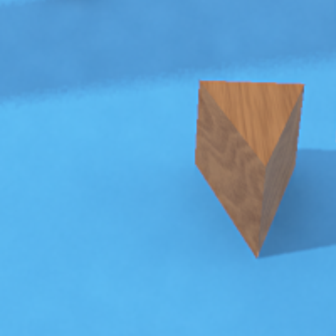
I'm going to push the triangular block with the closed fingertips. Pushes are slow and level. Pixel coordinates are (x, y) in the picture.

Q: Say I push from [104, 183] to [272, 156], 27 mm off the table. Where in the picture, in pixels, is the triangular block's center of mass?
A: [252, 151]

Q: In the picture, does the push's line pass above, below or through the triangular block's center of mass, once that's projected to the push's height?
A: Below it

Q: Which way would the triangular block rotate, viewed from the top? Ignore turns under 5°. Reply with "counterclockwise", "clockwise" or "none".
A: counterclockwise
